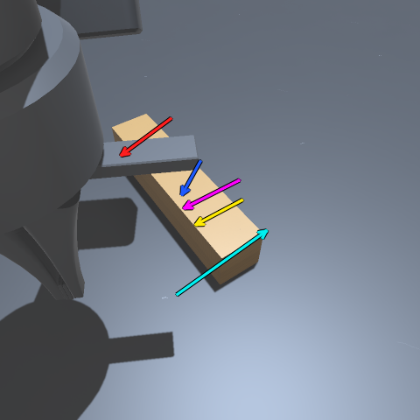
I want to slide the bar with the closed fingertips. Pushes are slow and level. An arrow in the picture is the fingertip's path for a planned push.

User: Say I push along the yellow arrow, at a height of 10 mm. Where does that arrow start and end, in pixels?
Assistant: From [242, 200] to [196, 224]

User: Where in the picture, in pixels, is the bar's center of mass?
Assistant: [178, 188]

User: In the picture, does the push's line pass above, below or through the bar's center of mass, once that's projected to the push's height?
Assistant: Below it

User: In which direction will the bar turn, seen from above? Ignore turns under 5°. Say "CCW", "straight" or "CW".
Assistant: CW
